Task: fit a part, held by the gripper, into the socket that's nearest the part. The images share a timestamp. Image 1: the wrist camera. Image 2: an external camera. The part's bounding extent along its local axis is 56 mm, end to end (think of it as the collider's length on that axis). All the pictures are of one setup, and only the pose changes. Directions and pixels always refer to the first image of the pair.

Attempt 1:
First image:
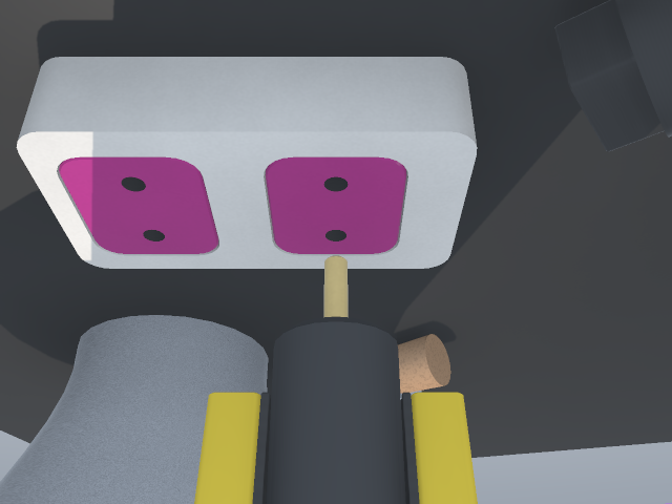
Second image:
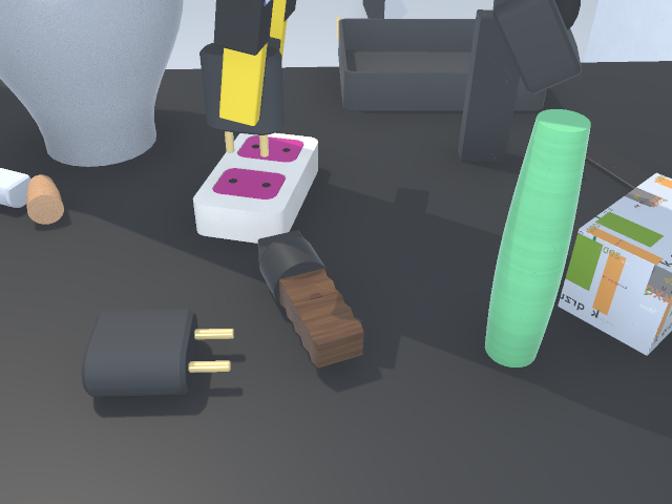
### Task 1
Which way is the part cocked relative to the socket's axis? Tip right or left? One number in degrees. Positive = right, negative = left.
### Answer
0
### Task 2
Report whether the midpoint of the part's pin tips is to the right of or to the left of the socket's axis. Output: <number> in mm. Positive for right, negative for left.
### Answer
0.0
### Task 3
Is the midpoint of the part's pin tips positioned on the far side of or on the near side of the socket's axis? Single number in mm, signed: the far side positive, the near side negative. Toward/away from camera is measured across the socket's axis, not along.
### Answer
0.0
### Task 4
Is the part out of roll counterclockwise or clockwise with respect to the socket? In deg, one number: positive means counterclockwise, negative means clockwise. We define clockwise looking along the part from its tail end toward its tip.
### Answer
0
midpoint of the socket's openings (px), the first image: [336, 211]
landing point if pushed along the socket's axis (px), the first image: [336, 211]
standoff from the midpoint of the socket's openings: 18.1 mm

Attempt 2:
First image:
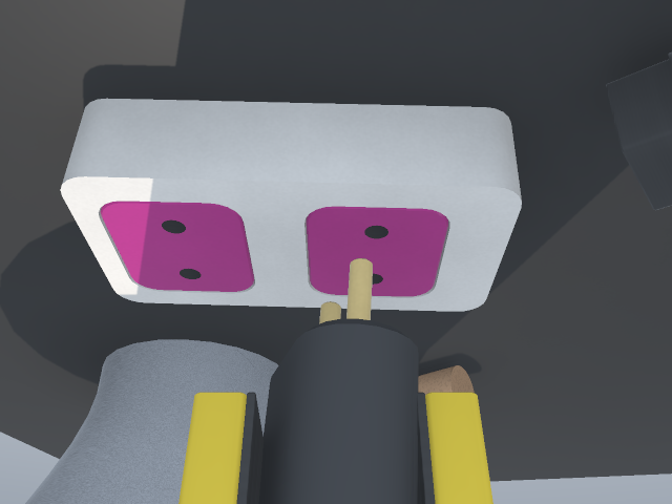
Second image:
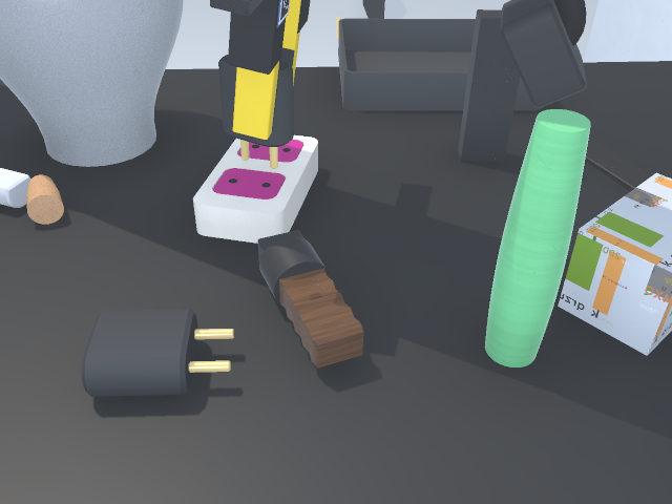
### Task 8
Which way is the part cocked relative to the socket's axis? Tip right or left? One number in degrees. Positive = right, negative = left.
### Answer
2
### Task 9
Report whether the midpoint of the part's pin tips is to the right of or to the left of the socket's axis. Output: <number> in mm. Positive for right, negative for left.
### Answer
-5.9
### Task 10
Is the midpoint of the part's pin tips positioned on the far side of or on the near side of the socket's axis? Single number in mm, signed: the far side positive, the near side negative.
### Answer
-4.5
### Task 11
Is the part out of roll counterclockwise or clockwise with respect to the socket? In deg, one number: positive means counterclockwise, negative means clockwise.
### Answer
-18
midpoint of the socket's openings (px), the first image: [374, 256]
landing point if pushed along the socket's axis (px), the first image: [346, 245]
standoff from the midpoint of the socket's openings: 9.6 mm
